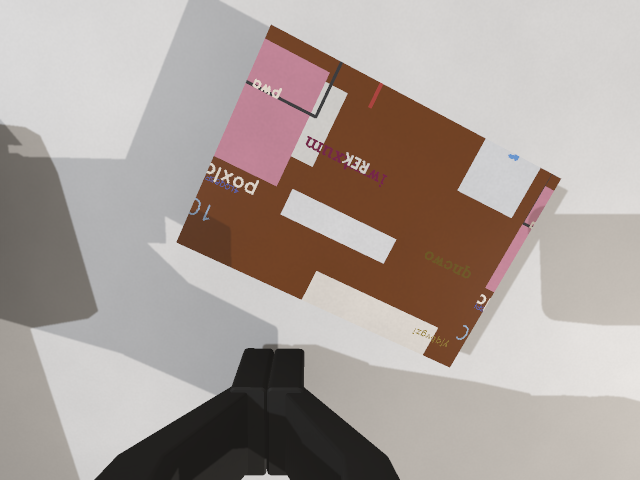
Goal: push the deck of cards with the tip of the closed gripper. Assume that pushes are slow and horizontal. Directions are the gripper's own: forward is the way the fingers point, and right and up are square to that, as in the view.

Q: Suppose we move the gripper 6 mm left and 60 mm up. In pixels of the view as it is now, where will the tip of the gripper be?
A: [255, 197]

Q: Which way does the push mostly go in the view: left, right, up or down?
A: up

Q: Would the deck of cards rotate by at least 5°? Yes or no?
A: Yes
